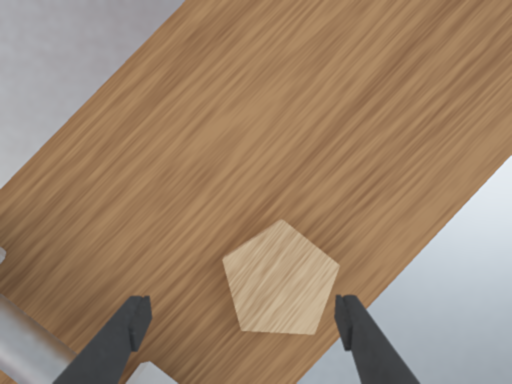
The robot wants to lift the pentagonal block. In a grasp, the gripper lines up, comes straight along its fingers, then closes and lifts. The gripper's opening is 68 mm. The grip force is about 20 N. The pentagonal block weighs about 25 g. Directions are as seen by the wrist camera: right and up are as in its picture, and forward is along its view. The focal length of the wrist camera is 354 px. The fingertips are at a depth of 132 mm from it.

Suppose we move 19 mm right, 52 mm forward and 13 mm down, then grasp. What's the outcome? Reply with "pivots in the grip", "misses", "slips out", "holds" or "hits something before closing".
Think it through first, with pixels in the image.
Open fingertips: [217, 299] and [348, 298]
Their height above the table: 23 mm
Way in: clear.
Between the pads: nothing. They close 6 mm short of it.
Answer: misses
